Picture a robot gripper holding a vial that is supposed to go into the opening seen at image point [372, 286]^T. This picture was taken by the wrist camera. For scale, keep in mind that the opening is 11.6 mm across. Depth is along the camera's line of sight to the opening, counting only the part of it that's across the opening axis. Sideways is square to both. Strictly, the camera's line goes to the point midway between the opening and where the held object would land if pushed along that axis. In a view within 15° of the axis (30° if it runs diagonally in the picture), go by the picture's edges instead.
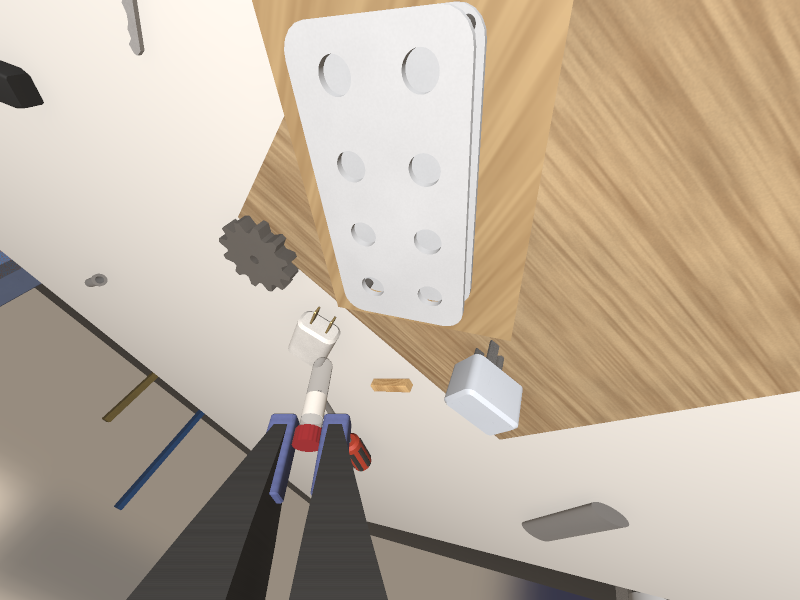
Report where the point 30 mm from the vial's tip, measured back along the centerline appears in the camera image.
(311, 423)
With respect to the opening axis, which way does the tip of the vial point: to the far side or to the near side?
Far side
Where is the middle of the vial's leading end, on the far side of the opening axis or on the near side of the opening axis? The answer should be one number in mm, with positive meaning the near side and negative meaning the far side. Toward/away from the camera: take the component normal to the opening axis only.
-15.4
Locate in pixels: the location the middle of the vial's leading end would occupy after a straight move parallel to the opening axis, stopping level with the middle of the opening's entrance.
(361, 303)
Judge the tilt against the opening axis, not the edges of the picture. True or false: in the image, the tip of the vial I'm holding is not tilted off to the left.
False
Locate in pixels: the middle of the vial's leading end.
(324, 359)
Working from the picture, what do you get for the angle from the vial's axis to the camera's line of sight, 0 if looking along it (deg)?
54°
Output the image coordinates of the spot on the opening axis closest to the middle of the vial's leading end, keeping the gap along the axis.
(334, 343)
